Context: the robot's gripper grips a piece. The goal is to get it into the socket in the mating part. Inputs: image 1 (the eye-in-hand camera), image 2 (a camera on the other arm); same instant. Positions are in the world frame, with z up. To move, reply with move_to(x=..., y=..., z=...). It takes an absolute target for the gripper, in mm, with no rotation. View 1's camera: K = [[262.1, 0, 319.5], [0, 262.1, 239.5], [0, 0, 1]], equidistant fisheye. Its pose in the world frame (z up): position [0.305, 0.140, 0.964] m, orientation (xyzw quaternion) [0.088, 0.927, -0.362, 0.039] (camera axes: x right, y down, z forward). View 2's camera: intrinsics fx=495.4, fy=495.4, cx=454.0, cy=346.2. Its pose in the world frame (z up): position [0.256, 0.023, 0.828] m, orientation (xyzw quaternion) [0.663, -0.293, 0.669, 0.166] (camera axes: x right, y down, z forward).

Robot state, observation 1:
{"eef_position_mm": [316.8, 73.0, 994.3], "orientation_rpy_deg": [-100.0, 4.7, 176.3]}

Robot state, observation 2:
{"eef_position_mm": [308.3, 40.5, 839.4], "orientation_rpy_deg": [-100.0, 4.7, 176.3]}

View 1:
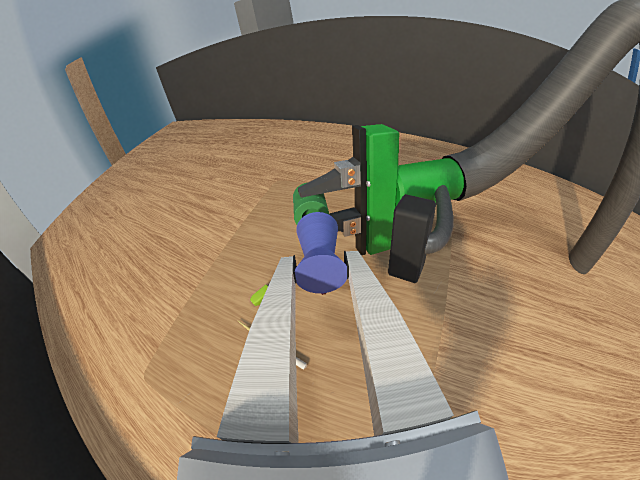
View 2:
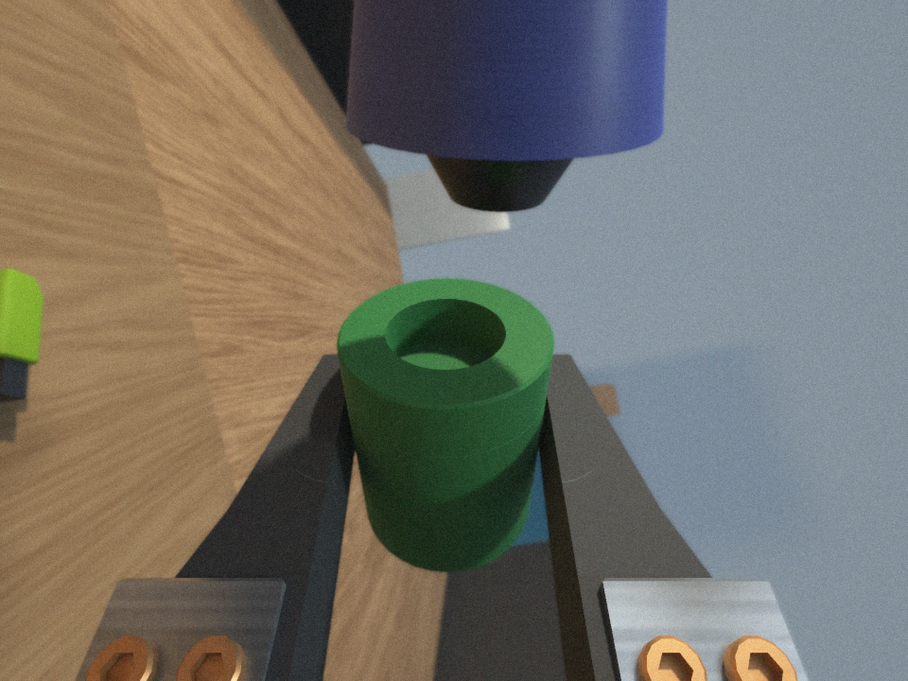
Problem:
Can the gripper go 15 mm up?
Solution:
move_to(x=308.3, y=40.5, z=854.4)
